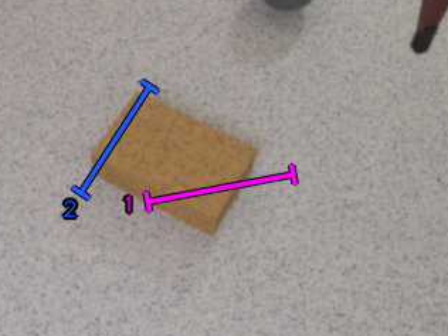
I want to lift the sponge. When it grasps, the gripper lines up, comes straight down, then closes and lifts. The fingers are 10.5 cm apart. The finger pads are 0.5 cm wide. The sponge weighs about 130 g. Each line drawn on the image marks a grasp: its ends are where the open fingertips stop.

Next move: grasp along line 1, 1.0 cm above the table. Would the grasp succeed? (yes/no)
no
